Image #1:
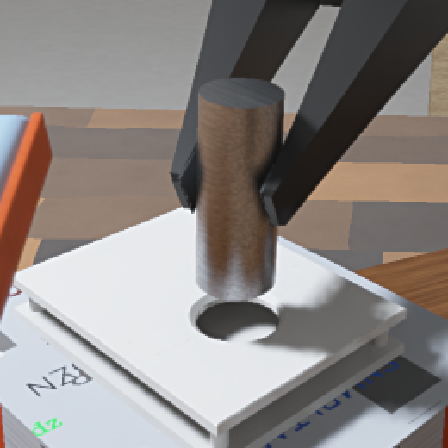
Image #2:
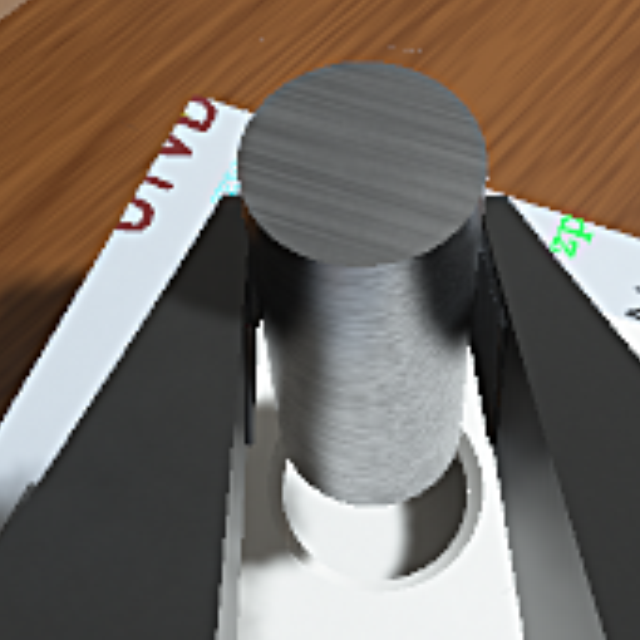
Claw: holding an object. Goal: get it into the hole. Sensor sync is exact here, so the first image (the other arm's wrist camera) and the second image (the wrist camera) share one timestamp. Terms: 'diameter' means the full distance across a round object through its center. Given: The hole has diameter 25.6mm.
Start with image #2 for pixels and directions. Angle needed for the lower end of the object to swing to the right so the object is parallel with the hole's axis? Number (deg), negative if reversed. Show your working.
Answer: Lower end at (369, 417)
50 mm back along its center line: (362, 207)
If it were straight, that would be at (379, 208)
The difference has a component of 17.2 px to the left
At about 10.06 px/mm, that's 17.2 / 10.06 = 1.7 mm
Its top leans asin(1.7 / 50) = 2° that way, so its lower end points to the right
Answer: -2
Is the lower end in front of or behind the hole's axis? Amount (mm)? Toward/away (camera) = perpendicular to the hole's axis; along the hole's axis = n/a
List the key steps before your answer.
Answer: Image #2: lower end at (369, 417), hole at (374, 482)
Image #1: lower end at (235, 278), hole at (237, 313)
Let g be the gap along the axis, d the offset away from image #2's camera, and s the offset to the right in image #2
s ≈ -1.1 mm
In image #2 it looks 8.0 mm out along the axis: 0.36 g + 0.93 d + 0.01 s = 8.0
In image #1 it looks 10.1 mm out along the axis: 0.84 g - 0.47 d + 0.27 s = 10.1
Solving: g = 14.1 mm, d = 3.1 mm
Answer: Behind, 3.1 mm
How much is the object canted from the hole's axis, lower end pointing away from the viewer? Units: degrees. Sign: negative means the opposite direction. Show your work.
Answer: If it were straight, the object would be seen about 24° from end-on
It's seen about 24° from end-on
Its top leans 24 - 24 = 0°
Answer: 0
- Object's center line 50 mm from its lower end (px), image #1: (240, 121)
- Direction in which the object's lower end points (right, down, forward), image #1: [-0.06, 0.94, 0.33]
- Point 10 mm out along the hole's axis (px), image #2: (376, 453)
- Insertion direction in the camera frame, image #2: [0.02, 0.60, 0.80]
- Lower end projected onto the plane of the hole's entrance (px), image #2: (367, 460)
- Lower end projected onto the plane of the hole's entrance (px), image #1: (235, 319)
